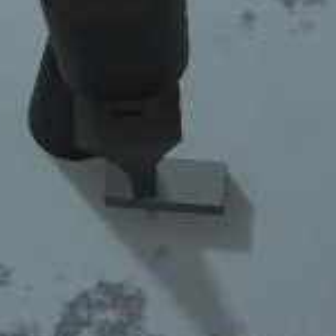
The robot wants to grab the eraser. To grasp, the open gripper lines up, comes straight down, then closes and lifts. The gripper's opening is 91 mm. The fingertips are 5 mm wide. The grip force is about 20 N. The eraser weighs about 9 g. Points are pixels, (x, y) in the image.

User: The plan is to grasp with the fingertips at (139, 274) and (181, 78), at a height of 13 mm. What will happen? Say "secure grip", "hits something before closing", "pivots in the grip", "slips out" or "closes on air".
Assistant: closes on air
